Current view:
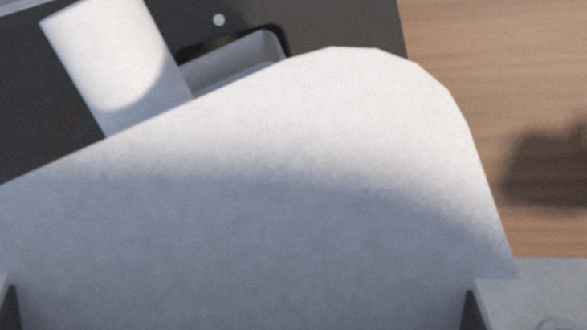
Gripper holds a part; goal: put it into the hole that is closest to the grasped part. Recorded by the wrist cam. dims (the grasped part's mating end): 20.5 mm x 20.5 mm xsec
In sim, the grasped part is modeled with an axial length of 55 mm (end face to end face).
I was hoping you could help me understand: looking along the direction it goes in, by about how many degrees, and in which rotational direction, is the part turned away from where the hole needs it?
8° counterclockwise
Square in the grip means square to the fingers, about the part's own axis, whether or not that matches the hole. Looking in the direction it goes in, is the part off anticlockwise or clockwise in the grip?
anticlockwise
